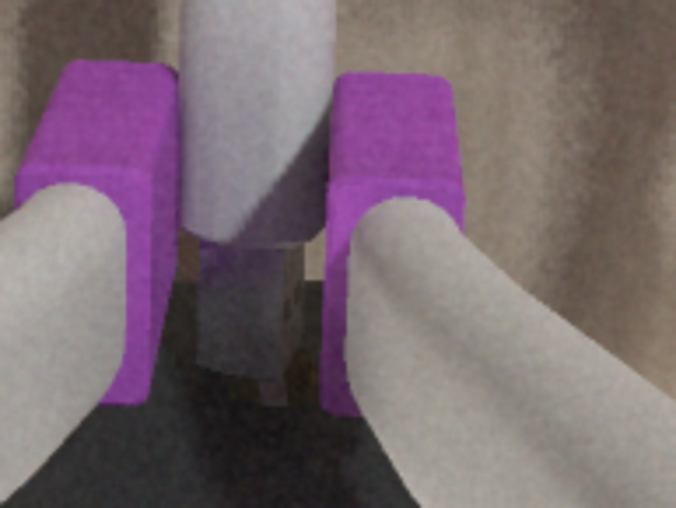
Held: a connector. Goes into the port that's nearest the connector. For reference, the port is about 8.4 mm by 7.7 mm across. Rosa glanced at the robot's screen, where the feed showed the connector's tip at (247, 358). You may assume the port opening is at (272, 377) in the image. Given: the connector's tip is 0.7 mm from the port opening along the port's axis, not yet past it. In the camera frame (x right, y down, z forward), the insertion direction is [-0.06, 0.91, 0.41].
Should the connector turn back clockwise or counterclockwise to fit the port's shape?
counterclockwise

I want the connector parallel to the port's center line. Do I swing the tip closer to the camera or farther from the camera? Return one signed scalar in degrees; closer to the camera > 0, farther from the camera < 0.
-8.0

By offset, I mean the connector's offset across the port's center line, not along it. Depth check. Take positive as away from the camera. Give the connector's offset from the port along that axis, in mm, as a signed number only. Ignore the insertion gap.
+1.5
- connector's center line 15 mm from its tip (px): (253, 190)
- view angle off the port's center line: 56.7°
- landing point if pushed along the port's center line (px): (247, 366)
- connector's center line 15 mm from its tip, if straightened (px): (255, 201)
